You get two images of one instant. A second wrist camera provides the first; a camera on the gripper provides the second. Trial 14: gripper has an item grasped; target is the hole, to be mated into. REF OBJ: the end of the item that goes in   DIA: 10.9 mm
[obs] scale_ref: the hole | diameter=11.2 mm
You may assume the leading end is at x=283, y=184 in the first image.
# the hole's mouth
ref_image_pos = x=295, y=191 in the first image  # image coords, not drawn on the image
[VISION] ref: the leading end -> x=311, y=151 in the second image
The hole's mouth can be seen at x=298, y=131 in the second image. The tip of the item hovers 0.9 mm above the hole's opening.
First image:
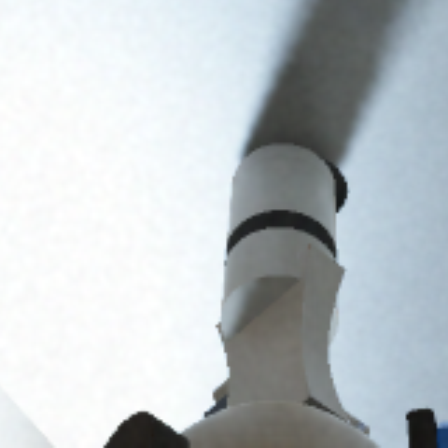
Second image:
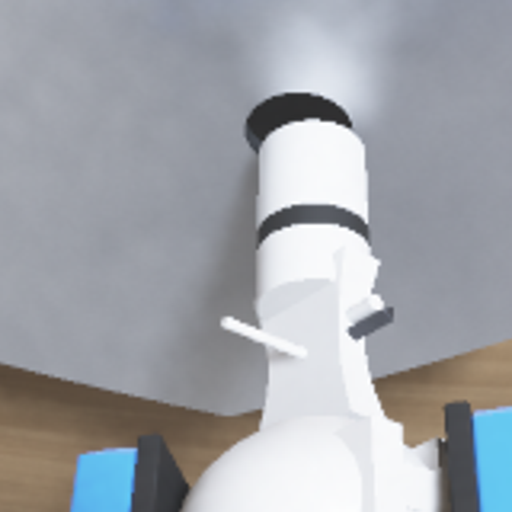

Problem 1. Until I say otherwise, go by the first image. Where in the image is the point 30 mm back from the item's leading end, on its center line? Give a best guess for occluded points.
x=276, y=420
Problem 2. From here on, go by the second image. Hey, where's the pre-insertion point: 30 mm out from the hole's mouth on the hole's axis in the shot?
x=293, y=365
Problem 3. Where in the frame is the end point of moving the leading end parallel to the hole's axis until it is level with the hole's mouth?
x=311, y=145
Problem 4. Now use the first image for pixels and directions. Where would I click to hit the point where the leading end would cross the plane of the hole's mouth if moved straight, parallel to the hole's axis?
x=283, y=177
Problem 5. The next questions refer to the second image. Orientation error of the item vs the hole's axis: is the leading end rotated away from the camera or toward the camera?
Toward
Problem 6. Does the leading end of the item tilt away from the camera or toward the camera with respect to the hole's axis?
Toward
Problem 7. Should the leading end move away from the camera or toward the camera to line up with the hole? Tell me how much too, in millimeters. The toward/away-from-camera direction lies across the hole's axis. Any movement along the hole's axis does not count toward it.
Toward, 2.0 mm
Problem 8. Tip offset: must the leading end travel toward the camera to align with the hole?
Yes
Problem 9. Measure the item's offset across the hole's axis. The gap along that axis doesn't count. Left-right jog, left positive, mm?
1.4 mm
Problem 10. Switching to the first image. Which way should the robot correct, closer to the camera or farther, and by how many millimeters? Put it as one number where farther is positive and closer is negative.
+2.0 mm
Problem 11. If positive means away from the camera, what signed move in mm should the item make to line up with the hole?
+2.0 mm
